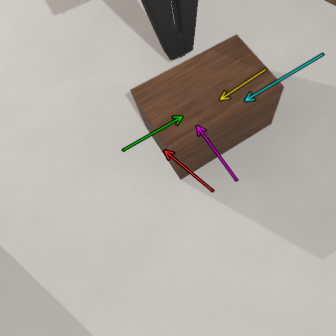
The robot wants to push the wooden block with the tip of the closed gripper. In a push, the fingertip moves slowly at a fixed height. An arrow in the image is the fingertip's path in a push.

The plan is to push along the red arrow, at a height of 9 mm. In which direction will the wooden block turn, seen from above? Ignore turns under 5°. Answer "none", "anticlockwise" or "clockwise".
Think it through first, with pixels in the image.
The push goes from (212, 190) to (165, 151).
In the image, it goes mostly left.
The center of mass is at (208, 108). Projected to the push's height, it's at (208, 118).
The push's line passes below the center of mass.
Pushing left, below the center of mass, turns it clockwise.
Answer: clockwise
